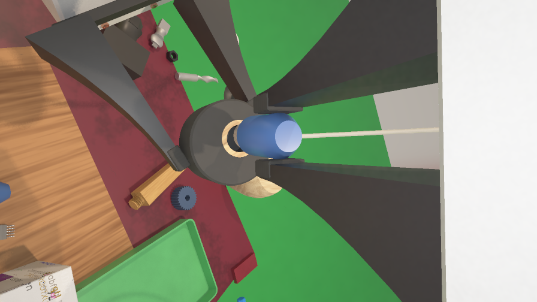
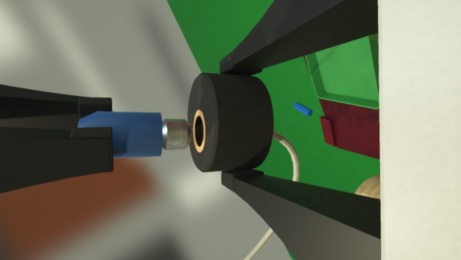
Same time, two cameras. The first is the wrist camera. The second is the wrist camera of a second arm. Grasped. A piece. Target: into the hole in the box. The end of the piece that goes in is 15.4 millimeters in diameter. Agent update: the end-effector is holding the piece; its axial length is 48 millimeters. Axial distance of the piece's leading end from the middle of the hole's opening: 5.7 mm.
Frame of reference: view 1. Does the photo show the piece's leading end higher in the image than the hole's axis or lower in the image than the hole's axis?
Higher

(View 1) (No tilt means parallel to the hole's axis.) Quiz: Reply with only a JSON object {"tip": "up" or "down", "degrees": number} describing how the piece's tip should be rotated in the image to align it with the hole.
{"tip": "down", "degrees": 2}

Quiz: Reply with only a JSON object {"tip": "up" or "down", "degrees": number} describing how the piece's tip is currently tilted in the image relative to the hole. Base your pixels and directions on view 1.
{"tip": "up", "degrees": 2}

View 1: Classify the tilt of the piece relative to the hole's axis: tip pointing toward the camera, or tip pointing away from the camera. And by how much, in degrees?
0°

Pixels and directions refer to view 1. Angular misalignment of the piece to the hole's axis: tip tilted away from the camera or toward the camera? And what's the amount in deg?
0°

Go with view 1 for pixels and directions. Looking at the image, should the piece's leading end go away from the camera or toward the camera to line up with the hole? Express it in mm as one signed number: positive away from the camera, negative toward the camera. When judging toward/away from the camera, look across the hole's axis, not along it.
-0.8

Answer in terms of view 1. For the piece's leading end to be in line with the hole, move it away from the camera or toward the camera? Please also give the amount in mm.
0.8 mm toward
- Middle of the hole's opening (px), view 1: [239, 138]
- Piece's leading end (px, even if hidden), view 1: [244, 135]
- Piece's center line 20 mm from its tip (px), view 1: [260, 135]
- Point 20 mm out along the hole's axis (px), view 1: [254, 137]
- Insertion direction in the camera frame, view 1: [-0.46, -0.02, 0.89]
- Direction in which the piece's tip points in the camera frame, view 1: [-0.47, -0.05, 0.88]
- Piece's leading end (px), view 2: [188, 134]
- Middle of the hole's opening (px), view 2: [198, 131]
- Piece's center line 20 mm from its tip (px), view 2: [147, 134]
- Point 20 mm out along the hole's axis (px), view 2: [159, 131]
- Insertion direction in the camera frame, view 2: [0.92, -0.02, 0.39]
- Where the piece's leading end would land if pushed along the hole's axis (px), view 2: [199, 133]
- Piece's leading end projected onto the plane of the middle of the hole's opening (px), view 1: [240, 135]
